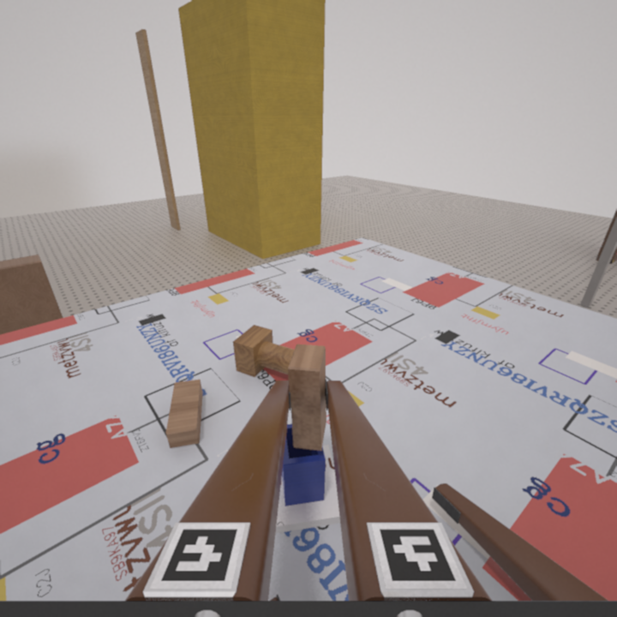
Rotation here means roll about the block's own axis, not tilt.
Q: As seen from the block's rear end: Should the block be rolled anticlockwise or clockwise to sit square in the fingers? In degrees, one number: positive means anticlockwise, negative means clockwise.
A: 10
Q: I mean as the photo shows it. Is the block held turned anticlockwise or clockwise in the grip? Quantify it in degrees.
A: Clockwise, 10°
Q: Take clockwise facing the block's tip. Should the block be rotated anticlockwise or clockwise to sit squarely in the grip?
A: Clockwise
